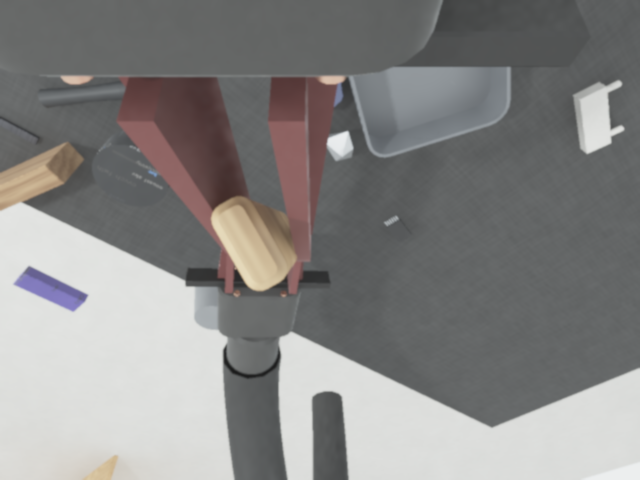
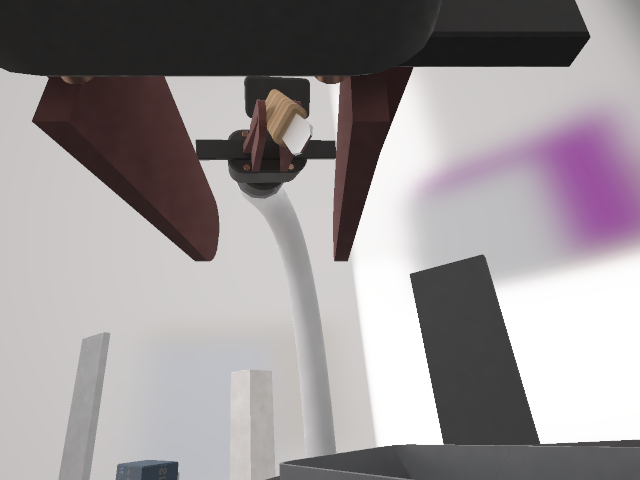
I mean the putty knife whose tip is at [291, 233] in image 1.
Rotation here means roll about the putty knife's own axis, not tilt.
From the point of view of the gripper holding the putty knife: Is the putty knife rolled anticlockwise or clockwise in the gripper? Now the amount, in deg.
30° anticlockwise
